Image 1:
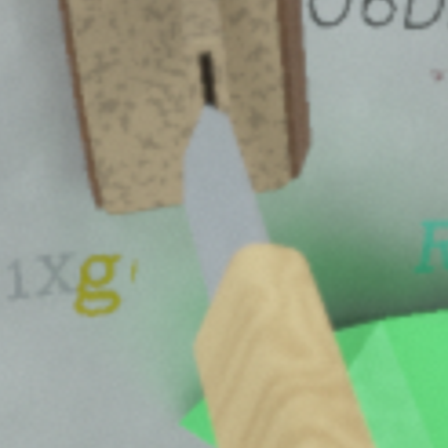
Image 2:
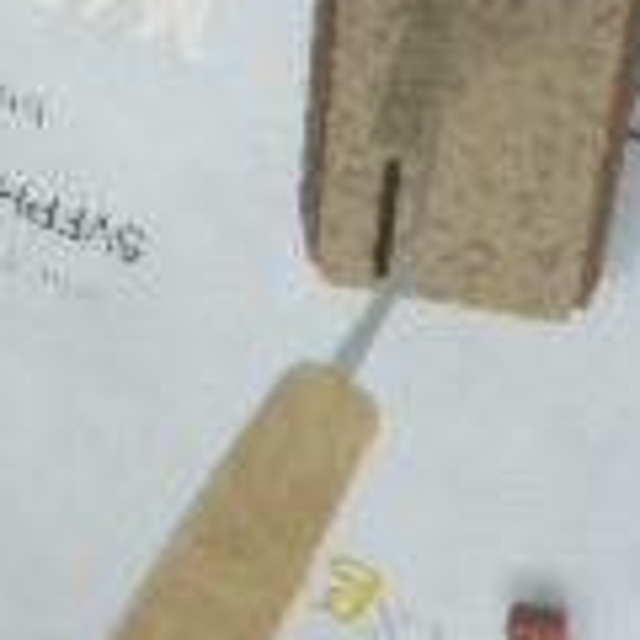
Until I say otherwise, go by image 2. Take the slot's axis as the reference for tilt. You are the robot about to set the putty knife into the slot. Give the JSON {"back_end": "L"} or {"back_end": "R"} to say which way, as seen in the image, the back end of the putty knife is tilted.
{"back_end": "L"}

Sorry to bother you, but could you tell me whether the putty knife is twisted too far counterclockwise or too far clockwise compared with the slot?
Clockwise

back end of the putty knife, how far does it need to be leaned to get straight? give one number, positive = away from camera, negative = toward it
+8°

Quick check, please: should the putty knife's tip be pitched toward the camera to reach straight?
Yes

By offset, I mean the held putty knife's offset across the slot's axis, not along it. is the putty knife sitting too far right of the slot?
yes

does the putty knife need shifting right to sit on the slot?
no
